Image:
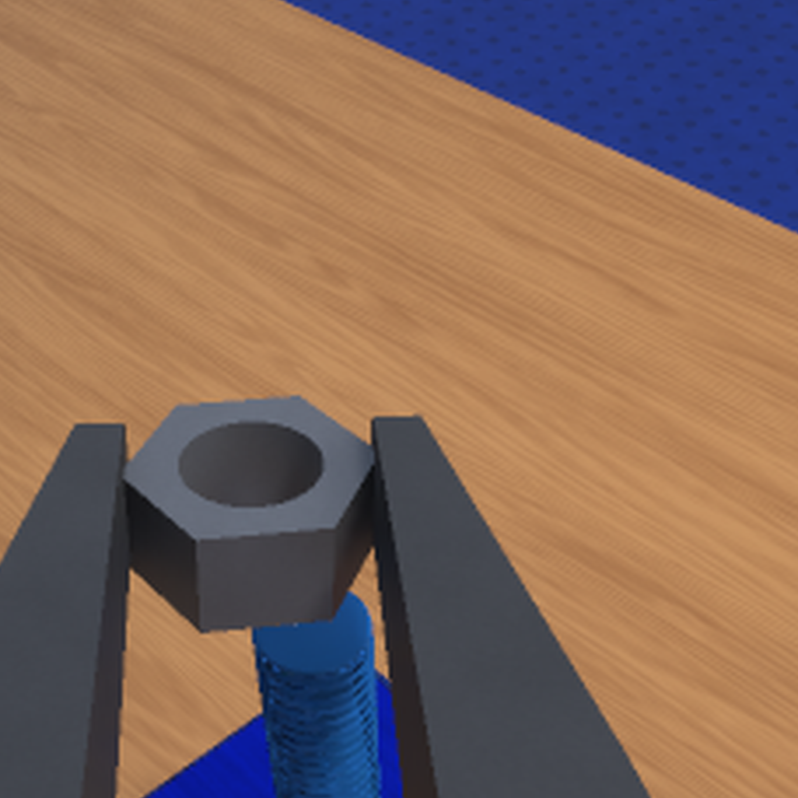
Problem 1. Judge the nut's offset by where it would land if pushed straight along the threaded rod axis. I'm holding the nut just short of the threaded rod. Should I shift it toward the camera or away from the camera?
I should shift it away from the camera.
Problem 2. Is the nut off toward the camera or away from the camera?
toward the camera
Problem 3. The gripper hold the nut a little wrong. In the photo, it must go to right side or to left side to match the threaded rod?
Right side
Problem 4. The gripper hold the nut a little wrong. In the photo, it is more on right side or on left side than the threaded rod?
Left side
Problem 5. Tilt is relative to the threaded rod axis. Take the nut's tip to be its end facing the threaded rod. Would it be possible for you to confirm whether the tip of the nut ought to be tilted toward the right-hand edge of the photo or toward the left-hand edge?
It ought to be tilted toward the right-hand edge.
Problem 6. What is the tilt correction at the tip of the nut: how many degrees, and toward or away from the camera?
9° away from the camera
